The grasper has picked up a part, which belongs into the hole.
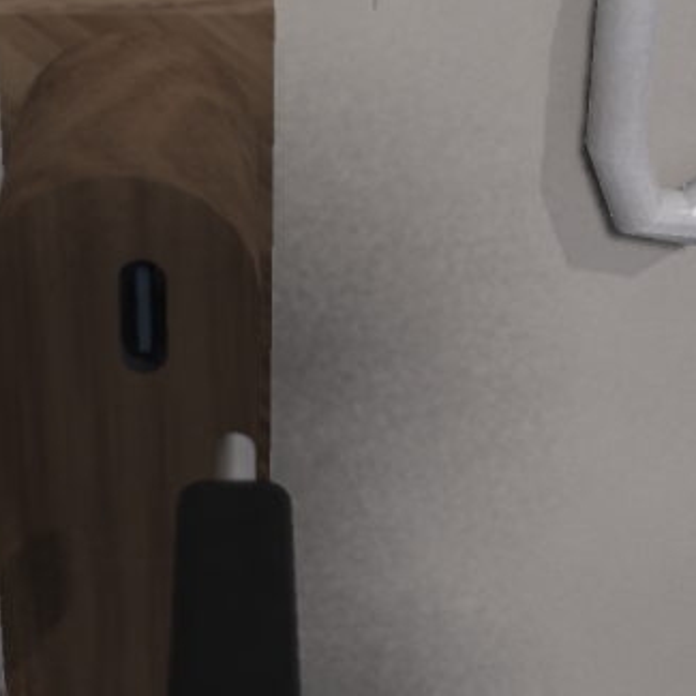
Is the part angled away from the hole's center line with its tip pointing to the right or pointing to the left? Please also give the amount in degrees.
0°
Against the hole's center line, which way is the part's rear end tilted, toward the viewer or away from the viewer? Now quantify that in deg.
0°
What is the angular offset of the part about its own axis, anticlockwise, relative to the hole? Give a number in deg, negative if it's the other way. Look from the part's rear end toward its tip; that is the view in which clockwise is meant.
0
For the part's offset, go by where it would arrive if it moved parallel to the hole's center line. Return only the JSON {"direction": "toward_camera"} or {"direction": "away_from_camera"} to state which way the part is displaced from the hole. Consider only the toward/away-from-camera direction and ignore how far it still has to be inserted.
{"direction": "away_from_camera"}
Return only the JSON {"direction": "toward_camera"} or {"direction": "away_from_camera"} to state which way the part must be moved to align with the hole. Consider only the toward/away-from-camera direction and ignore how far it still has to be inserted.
{"direction": "toward_camera"}
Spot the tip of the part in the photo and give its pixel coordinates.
(233, 486)
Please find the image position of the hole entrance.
(142, 317)
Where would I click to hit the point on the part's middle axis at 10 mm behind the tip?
(233, 611)
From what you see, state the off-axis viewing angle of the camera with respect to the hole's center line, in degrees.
35°
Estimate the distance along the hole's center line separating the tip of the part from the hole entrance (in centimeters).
1.1 cm
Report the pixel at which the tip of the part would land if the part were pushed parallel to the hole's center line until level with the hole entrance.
(233, 377)
